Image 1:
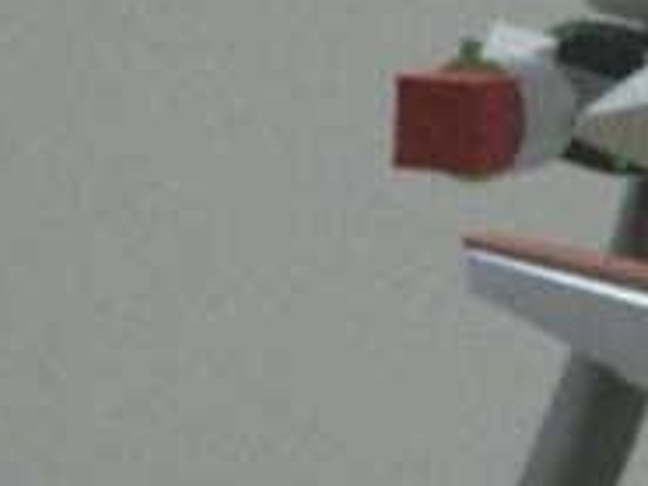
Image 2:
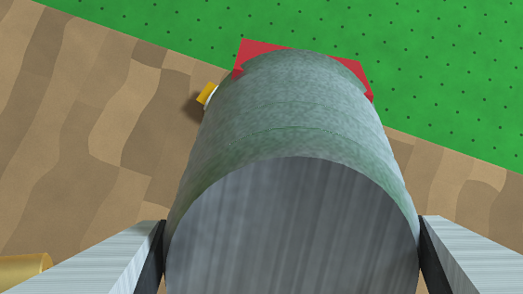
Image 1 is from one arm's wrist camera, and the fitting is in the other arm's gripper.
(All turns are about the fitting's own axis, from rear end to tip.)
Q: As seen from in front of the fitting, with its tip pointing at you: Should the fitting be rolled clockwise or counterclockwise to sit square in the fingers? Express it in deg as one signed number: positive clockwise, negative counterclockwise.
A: +12
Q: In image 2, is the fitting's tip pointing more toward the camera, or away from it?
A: away
